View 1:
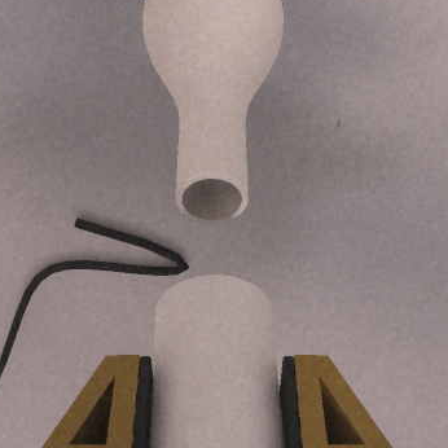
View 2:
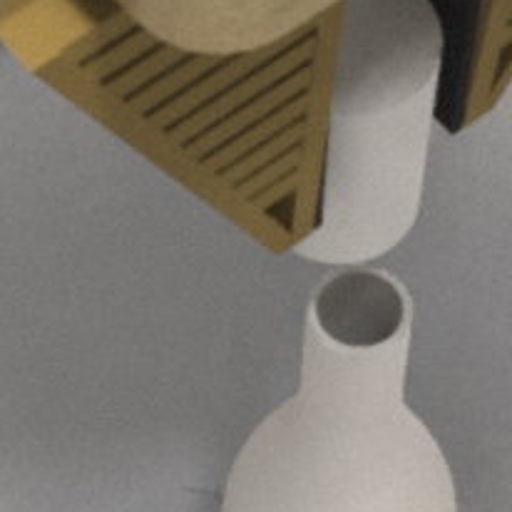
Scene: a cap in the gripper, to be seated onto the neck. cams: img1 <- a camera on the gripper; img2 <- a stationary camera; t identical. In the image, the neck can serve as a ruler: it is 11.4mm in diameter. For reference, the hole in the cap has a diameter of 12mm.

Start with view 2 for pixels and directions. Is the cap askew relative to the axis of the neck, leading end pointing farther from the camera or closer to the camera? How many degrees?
Farther, 2 deg

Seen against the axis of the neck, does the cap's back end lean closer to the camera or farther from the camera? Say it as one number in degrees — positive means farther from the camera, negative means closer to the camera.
-2

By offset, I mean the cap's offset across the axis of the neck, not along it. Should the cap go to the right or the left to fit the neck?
It should go to the right.

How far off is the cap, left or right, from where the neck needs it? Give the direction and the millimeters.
3.2 mm left

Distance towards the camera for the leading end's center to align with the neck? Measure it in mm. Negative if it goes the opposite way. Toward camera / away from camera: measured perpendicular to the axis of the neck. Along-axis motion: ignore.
2.8

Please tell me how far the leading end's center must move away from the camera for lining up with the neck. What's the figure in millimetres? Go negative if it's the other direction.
-2.8
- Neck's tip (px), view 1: (211, 200)
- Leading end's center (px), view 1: (213, 310)
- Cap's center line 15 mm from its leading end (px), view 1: (216, 409)
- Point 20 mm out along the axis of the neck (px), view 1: (211, 308)
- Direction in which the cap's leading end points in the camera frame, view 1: [-0.03, -0.63, 0.77]
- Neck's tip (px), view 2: (359, 309)
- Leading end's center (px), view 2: (339, 195)
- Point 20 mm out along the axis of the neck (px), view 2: (369, 207)
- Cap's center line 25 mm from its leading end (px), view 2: (351, 56)
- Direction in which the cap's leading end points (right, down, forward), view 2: [0.04, 0.41, 0.91]
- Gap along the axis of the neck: 17.3 mm
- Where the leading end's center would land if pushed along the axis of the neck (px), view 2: (332, 283)
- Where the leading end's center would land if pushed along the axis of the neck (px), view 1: (213, 218)

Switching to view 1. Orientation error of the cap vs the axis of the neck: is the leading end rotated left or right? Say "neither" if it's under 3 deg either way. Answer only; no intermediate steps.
neither
